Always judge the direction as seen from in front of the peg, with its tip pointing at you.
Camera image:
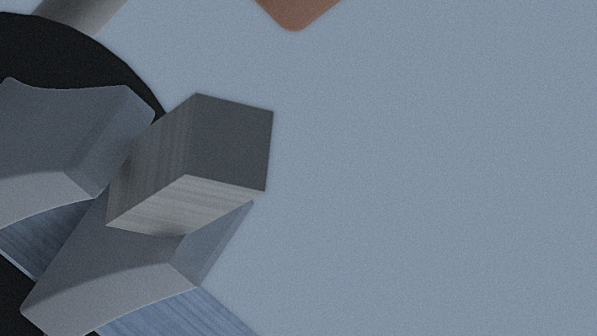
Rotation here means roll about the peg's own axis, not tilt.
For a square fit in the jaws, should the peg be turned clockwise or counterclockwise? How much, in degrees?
26° clockwise
